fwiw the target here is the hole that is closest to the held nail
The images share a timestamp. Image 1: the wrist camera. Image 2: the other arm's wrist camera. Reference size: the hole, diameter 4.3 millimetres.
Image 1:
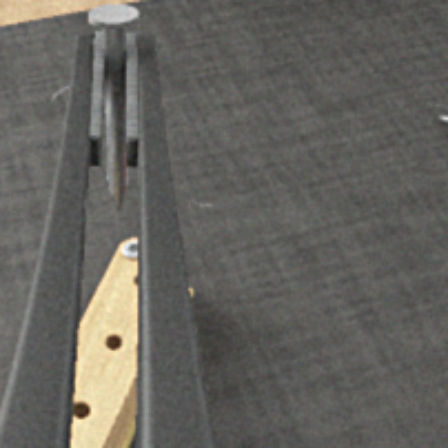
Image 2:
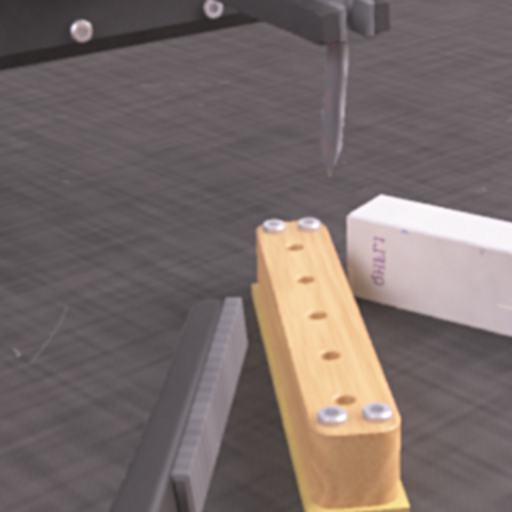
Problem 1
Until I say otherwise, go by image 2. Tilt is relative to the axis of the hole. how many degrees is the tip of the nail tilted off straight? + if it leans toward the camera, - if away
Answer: -8.9°

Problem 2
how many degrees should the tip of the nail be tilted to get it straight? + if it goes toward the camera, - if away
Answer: +8.9°

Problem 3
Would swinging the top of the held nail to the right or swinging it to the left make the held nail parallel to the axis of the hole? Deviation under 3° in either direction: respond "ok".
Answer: left

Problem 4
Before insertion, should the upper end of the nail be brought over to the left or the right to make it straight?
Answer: left

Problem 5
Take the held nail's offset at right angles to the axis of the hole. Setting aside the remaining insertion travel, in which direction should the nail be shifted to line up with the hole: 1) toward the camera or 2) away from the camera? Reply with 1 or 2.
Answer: 2

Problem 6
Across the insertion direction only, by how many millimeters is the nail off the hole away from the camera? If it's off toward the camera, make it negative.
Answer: -4 mm
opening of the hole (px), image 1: (114, 341)
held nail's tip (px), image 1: (118, 209)
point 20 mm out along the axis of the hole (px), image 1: (111, 289)
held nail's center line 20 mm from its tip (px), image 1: (116, 123)
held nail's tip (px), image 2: (328, 175)
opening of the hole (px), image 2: (329, 355)
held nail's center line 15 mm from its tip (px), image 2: (333, 104)
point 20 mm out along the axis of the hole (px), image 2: (329, 268)
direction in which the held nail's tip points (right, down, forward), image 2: [-0.08, 0.77, 0.63]
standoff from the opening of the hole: 0.041 m
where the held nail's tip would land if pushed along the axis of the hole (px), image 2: (329, 364)
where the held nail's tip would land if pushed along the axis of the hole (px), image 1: (123, 329)
